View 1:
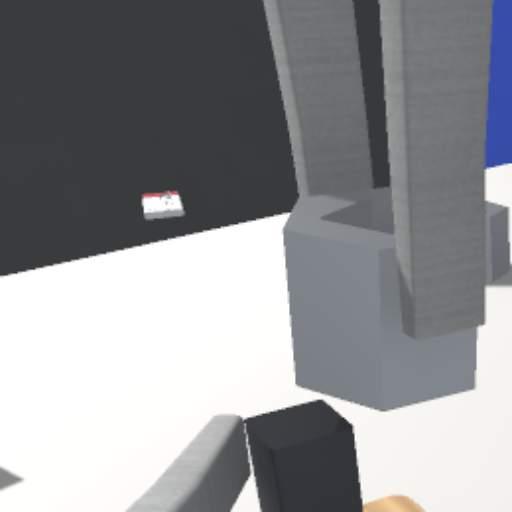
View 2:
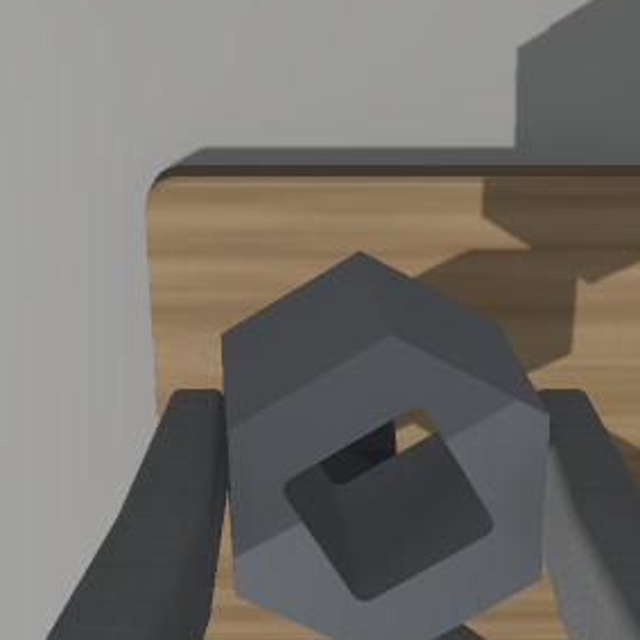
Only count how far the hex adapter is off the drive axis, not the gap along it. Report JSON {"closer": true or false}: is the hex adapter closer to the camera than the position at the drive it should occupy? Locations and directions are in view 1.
{"closer": false}
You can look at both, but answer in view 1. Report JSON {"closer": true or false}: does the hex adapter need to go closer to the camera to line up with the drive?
{"closer": true}
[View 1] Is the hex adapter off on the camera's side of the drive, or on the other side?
the other side
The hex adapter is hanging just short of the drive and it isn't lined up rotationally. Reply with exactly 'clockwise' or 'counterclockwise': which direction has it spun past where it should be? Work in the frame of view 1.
counterclockwise
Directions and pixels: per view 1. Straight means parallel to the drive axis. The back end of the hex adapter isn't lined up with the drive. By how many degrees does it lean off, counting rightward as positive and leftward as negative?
+3.5°
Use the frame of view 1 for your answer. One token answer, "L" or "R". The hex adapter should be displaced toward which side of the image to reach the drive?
L
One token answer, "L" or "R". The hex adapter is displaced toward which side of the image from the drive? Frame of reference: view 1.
R
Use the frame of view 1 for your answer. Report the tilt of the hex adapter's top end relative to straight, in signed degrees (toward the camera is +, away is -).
+4.2°
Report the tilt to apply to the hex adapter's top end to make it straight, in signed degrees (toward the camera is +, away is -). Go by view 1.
-4.2°
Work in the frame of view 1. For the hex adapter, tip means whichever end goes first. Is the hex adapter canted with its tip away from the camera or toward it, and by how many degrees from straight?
Tip away from the camera, 4.2°
